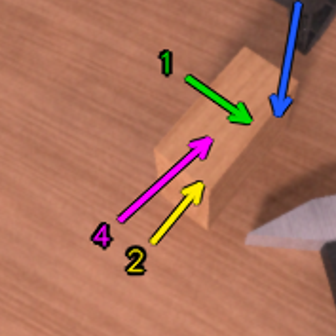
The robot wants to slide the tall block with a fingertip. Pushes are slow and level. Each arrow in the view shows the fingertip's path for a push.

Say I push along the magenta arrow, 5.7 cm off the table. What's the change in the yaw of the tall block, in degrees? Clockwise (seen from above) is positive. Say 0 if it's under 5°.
0
